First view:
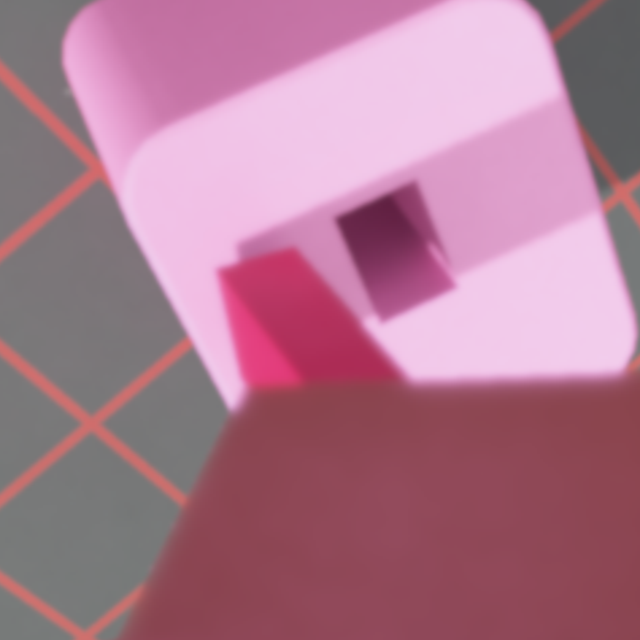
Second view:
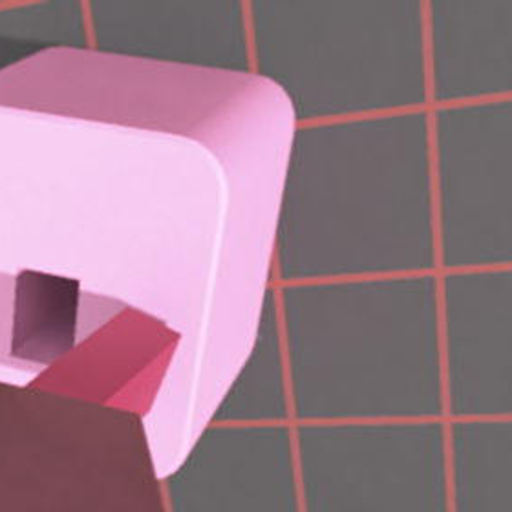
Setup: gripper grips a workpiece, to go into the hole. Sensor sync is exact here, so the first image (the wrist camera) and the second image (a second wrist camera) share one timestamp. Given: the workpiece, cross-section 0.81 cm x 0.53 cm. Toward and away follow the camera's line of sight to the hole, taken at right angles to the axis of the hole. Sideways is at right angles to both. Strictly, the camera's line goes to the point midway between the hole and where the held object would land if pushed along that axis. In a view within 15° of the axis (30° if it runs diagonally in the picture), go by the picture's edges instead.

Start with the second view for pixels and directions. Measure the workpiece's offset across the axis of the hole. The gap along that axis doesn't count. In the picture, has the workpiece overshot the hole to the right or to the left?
It has overshot to the right.

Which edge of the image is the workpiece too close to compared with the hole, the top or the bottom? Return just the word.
bottom

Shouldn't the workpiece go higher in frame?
Yes

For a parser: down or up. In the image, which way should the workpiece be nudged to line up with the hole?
up

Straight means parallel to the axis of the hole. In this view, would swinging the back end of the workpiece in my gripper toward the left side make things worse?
Yes

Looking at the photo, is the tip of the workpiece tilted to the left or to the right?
To the right.

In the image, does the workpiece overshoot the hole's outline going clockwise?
Yes.

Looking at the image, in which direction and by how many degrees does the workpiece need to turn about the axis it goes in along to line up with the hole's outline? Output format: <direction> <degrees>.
counterclockwise 13
